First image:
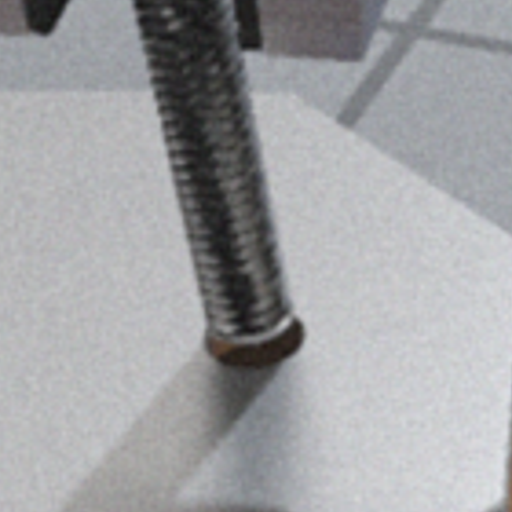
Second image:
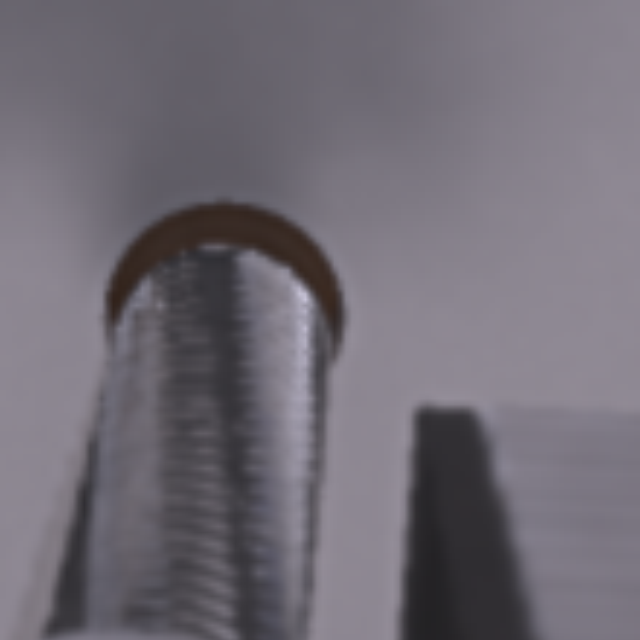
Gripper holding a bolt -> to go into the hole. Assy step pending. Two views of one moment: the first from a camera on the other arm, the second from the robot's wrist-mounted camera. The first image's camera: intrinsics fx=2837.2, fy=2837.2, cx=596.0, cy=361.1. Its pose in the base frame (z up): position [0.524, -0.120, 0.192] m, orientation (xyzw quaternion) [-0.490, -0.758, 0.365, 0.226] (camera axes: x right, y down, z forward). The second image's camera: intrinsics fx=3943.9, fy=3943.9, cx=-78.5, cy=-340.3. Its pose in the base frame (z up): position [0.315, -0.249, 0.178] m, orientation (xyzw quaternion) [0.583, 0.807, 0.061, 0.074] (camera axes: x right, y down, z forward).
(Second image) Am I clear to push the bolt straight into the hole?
No. Swing the bolt's back end 4.7° right, pivoting on its tip. Then slide it straight in.

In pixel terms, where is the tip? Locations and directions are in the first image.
[250, 318]

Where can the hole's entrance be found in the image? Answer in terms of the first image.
[254, 336]

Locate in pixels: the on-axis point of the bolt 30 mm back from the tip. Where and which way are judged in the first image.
[186, 20]

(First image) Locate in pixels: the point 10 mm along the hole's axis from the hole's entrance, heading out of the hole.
[243, 244]

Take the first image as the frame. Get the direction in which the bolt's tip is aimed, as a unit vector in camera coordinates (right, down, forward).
[0.10, 0.78, 0.62]

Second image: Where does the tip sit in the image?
[223, 345]

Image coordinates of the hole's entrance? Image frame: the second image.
[224, 317]

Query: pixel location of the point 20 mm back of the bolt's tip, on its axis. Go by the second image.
[188, 565]

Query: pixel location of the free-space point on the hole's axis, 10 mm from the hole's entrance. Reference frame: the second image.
[232, 418]

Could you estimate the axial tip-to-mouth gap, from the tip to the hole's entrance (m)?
0.0022 m

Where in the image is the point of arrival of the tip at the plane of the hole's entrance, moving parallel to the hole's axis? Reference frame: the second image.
[221, 323]

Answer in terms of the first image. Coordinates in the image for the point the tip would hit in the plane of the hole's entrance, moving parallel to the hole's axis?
[253, 338]

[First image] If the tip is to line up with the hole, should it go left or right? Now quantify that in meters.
right, 0.0002 m
